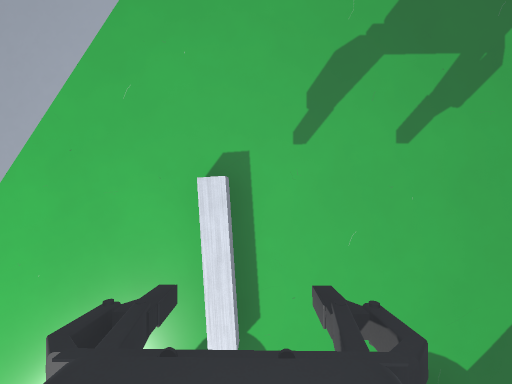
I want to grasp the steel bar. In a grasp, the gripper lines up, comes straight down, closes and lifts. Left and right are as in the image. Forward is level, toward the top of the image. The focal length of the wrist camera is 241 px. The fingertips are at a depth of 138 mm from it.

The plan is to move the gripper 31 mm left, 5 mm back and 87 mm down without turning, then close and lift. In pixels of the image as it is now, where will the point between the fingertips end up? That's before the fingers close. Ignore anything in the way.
(217, 262)

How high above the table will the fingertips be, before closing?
9 mm

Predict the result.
It's held firmly, and lifts cleanly.
